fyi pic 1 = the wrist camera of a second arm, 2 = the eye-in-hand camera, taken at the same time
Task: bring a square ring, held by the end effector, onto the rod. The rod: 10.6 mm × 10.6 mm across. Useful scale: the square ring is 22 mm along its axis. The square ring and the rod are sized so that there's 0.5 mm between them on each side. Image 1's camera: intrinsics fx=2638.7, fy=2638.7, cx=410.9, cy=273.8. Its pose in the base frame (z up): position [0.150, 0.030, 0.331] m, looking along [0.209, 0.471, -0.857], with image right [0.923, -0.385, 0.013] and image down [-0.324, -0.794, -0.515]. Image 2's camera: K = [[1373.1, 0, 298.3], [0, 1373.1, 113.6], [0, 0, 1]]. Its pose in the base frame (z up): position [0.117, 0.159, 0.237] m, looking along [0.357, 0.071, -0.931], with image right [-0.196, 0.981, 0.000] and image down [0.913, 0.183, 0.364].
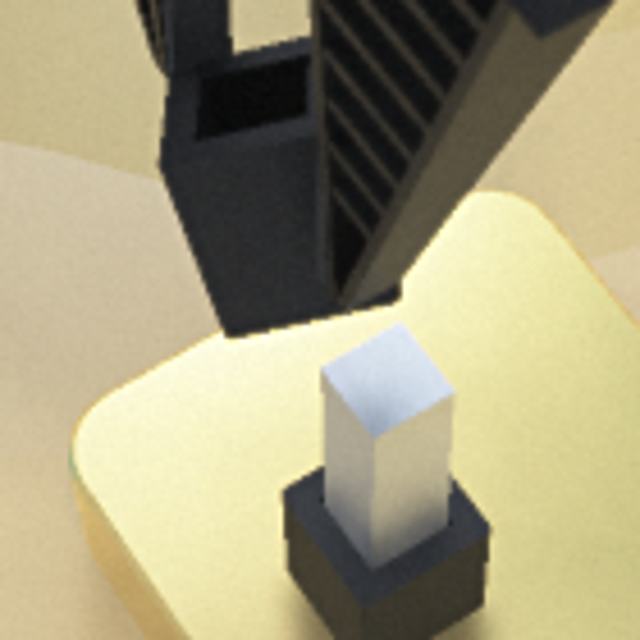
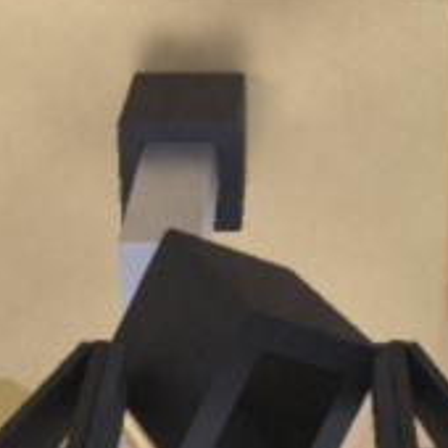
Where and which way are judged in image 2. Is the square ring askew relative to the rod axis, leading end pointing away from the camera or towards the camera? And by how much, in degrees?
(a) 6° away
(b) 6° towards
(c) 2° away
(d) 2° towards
a

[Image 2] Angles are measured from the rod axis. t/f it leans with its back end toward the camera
true

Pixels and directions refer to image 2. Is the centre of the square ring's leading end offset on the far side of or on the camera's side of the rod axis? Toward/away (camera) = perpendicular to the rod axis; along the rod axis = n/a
Camera's side

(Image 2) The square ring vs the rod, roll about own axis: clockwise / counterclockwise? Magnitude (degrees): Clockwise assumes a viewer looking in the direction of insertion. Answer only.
Clockwise, 30°

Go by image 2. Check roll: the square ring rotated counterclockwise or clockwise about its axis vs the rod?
Clockwise

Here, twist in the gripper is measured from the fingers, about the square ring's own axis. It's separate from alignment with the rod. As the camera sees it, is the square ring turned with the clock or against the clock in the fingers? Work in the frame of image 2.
with

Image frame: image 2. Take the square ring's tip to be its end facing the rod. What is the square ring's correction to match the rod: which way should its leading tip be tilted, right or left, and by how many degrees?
Right, 26 degrees

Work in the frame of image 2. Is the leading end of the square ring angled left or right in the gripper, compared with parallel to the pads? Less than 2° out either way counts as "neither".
Left

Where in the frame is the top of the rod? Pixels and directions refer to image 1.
(387, 379)

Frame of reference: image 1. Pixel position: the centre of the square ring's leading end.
(314, 270)

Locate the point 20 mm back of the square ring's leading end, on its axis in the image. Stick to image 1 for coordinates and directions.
(258, 113)

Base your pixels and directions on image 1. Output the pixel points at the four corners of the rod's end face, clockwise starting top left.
(320, 367), (400, 320), (455, 391), (373, 439)

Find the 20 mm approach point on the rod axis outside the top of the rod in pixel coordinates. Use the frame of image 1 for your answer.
(388, 285)

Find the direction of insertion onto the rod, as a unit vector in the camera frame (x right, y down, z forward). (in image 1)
[-0.01, 0.51, 0.86]

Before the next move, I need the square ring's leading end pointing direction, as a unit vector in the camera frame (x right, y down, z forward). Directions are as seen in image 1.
[0.26, 0.78, 0.58]

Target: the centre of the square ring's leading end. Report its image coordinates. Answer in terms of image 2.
(197, 318)

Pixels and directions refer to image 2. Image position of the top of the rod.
(160, 279)

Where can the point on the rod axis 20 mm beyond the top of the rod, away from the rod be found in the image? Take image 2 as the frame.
(144, 360)

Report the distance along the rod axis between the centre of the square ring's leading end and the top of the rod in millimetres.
18.9 mm

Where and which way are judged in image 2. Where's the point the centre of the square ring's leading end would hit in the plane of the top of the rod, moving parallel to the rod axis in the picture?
(207, 245)

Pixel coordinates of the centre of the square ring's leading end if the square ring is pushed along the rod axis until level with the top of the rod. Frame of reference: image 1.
(317, 358)
